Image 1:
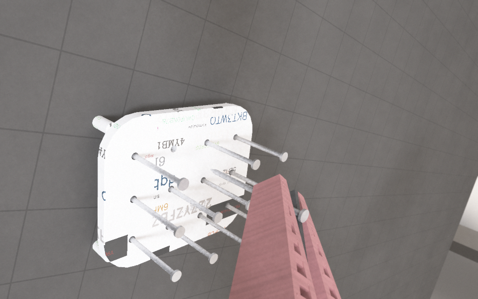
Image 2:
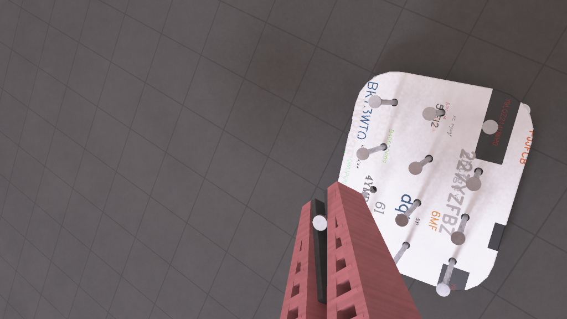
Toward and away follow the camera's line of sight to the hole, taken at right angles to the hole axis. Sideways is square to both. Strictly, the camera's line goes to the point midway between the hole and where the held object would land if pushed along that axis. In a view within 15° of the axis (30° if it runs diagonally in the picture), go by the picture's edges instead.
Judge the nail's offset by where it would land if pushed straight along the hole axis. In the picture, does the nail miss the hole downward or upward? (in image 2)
It misses upward in the picture.
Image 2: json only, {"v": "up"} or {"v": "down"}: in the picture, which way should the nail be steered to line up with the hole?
{"v": "down"}
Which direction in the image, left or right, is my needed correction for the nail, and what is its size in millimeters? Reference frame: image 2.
Left, 3.1 mm
